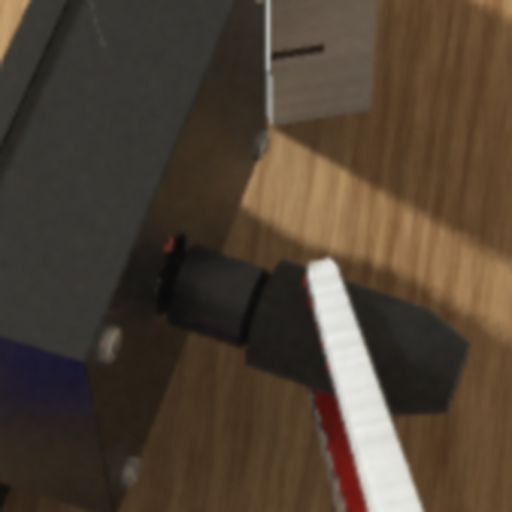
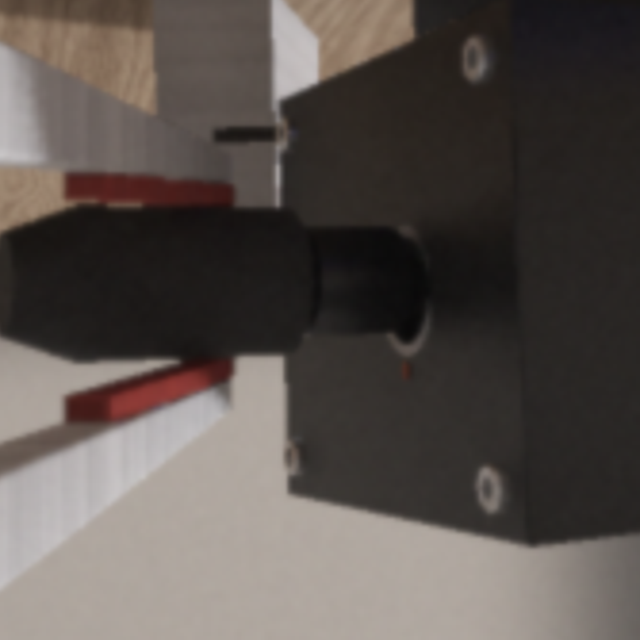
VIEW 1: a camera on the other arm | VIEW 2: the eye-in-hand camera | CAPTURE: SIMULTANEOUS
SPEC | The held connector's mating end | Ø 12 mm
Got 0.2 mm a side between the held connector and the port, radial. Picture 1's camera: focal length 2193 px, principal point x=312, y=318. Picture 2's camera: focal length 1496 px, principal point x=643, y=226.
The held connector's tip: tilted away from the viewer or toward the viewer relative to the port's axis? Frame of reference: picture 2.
away

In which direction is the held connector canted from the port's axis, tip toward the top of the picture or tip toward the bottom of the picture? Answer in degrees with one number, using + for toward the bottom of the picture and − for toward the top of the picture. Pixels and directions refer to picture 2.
0.5

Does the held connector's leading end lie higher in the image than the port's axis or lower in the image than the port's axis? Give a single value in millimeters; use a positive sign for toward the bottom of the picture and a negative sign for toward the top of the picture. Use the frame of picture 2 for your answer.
-1.2

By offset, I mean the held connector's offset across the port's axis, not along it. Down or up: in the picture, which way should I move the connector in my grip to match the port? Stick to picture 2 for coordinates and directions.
down

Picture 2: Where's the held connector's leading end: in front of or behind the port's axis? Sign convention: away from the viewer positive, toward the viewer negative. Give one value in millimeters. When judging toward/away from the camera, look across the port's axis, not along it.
-0.3

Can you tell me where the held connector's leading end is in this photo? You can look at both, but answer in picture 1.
x=172, y=280

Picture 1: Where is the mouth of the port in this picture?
x=170, y=274

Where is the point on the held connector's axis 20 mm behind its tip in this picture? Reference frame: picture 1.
x=305, y=326

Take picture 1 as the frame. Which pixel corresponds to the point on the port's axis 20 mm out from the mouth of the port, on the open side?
x=305, y=315

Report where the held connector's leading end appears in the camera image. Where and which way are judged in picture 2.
x=404, y=280

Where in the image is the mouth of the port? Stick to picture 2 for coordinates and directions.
x=405, y=290

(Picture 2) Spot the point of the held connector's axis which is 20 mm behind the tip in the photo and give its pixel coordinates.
x=230, y=282

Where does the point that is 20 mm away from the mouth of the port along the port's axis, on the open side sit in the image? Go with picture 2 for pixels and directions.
x=230, y=295

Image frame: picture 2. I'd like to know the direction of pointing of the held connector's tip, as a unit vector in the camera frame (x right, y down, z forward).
[0.82, 0.01, 0.57]

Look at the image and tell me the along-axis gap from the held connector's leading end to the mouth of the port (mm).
0.3

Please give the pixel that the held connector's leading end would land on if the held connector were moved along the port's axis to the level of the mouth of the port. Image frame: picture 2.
x=406, y=279

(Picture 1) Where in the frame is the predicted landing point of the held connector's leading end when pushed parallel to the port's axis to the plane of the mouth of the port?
x=170, y=280

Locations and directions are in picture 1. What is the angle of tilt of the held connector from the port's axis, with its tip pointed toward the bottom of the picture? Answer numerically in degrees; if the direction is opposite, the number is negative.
-1.9

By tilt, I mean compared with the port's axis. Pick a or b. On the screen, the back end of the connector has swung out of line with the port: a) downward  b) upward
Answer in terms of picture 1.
a
